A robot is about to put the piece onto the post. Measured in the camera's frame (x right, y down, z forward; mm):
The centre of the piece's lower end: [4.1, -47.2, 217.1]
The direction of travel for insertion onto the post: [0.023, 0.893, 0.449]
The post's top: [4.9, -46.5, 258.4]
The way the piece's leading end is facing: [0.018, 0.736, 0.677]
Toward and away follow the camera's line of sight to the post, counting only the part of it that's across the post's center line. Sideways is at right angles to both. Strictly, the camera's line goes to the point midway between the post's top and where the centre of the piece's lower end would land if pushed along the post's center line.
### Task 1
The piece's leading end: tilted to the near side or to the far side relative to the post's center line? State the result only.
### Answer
Far side

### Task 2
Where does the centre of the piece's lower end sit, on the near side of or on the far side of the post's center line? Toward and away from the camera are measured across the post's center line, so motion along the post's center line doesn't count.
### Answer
Near side

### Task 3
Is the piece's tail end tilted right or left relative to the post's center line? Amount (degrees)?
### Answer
0°
